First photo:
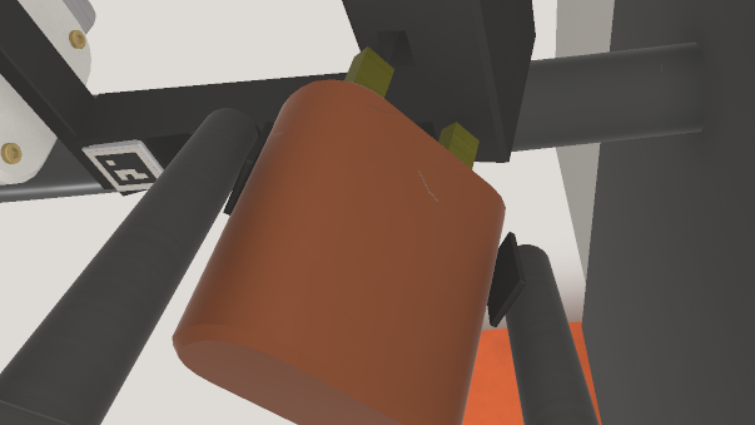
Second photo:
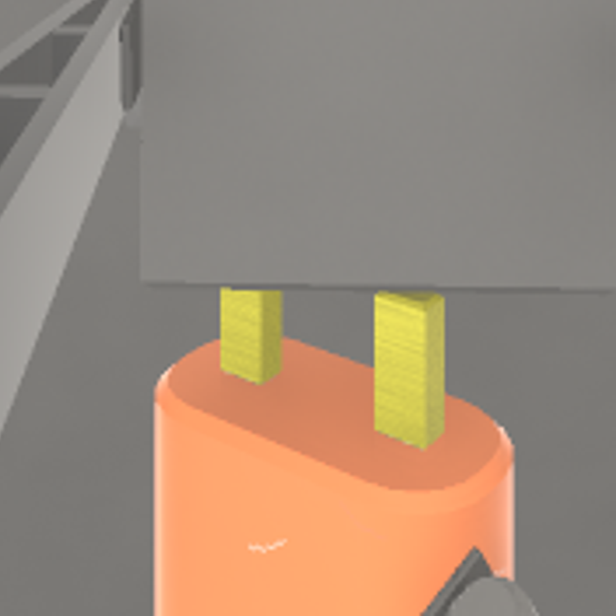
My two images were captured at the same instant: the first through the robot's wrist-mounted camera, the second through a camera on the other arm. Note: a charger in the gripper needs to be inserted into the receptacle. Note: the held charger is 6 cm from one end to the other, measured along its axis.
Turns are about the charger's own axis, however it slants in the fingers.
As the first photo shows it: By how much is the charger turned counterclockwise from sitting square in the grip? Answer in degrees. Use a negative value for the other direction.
-19
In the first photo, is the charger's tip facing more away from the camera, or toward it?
away
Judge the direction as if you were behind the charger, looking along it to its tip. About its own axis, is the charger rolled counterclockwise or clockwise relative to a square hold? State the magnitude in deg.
clockwise, 19°
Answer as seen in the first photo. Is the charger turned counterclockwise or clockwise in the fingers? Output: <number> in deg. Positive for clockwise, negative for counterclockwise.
19
